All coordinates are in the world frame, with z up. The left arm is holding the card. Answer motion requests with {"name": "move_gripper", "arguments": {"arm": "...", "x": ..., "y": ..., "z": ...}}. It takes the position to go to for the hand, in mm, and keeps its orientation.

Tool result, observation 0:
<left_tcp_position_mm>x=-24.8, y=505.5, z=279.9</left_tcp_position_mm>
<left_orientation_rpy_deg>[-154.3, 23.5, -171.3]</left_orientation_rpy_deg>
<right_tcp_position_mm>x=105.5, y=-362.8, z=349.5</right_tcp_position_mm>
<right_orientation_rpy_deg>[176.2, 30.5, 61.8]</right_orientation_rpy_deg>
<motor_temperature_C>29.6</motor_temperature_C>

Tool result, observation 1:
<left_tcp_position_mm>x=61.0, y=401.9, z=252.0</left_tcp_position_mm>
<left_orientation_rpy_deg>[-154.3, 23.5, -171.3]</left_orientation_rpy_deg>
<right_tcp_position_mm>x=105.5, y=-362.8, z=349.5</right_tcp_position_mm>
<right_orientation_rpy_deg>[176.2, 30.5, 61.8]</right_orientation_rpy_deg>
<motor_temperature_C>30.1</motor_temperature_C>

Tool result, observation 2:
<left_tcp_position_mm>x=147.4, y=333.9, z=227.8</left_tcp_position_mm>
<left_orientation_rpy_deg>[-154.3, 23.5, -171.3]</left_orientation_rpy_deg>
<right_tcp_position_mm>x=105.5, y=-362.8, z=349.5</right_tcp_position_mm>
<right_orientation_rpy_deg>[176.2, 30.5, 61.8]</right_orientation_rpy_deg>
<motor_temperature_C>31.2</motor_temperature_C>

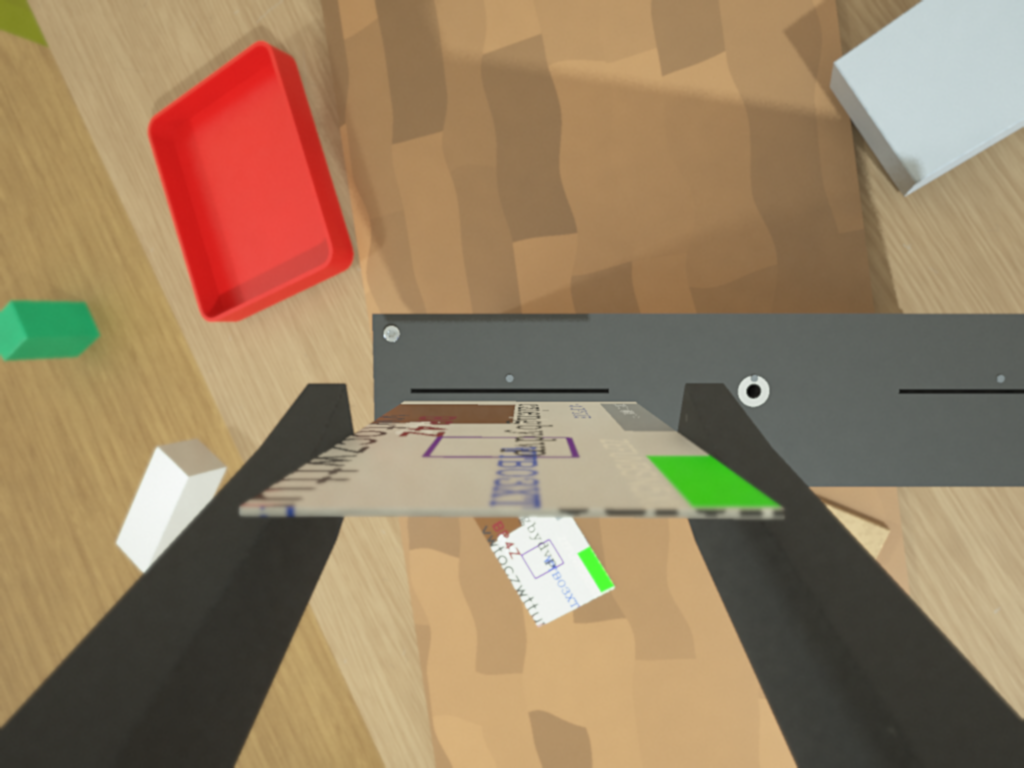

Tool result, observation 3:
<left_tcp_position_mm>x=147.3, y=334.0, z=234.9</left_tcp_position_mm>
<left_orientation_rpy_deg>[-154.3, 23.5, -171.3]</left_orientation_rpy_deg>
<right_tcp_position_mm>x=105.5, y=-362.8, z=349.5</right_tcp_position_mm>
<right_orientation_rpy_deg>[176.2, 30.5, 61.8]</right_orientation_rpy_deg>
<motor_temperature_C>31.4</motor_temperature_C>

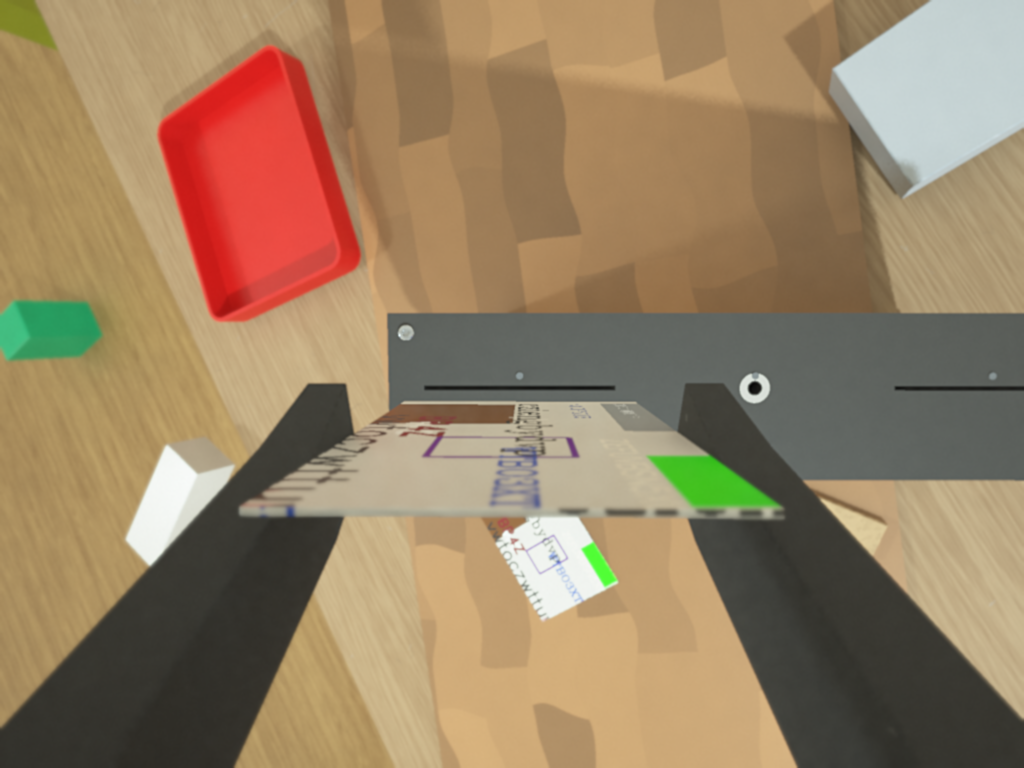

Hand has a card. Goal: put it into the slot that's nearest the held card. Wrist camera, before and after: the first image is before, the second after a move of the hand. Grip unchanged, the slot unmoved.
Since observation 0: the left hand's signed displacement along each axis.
x=172.1, y=-171.5, z=-45.0

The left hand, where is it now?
x=147.3, y=334.0, z=234.9

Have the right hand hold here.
{"name": "move_gripper", "arguments": {"arm": "right", "x": 105.5, "y": -362.8, "z": 349.5}}
